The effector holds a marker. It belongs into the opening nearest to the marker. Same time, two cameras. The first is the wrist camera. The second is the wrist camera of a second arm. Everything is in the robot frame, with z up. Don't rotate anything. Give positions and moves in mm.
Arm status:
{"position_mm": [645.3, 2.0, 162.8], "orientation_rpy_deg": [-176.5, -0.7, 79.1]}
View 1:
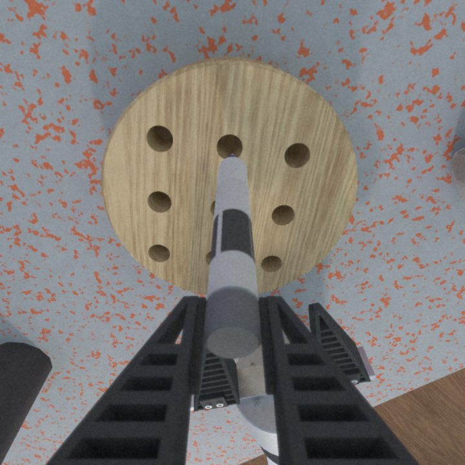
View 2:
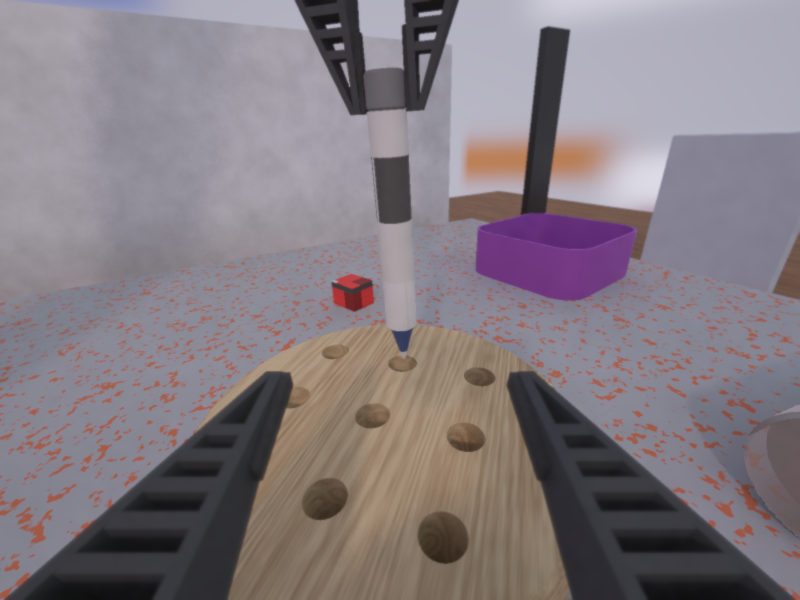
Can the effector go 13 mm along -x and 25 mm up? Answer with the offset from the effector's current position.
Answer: [-13.0, 0.0, 25.0]
